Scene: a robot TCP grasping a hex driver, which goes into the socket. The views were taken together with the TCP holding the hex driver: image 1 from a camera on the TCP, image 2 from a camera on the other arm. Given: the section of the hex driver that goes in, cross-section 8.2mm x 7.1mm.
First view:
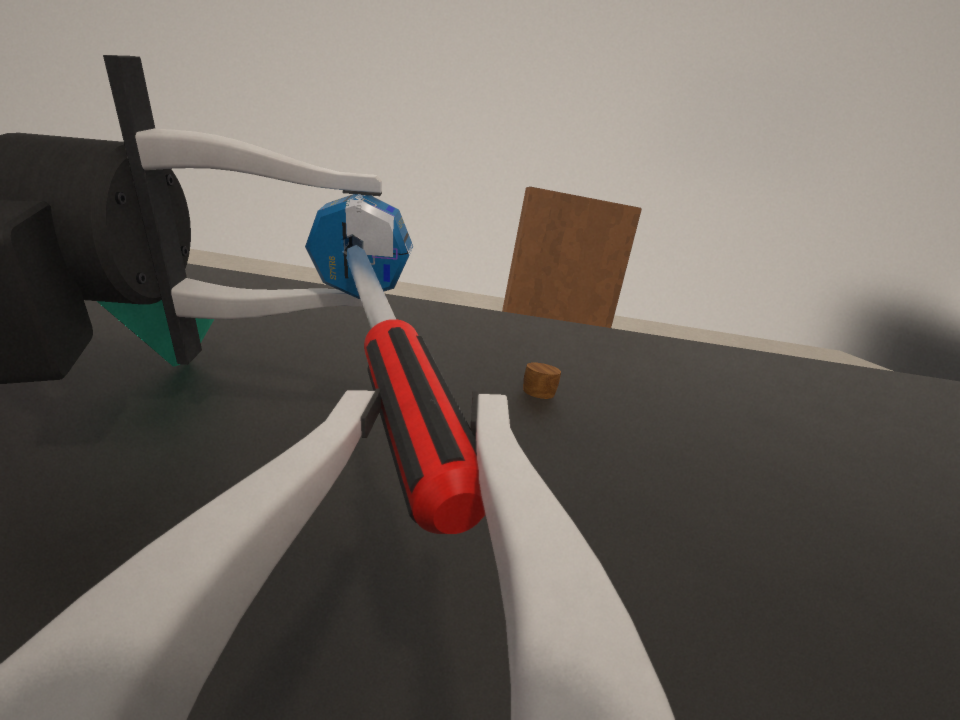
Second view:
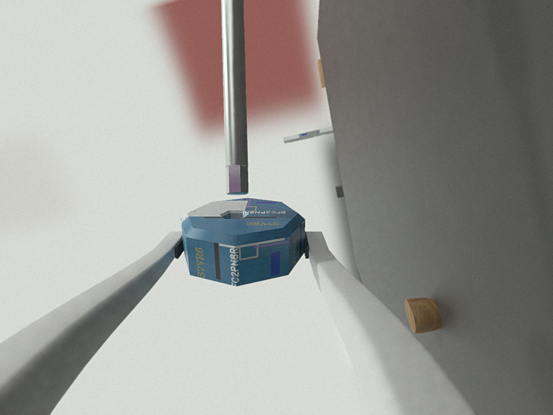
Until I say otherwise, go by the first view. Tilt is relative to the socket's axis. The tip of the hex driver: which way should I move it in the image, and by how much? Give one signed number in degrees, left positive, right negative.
-19.5°

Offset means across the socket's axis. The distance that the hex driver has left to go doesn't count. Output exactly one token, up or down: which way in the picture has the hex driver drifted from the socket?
down

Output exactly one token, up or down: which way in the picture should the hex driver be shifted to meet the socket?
up

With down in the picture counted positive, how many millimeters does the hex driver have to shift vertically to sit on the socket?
-1.1 mm

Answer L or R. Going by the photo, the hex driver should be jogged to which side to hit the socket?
L

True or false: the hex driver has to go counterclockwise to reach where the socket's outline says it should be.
True.

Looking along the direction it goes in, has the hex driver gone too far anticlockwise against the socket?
No
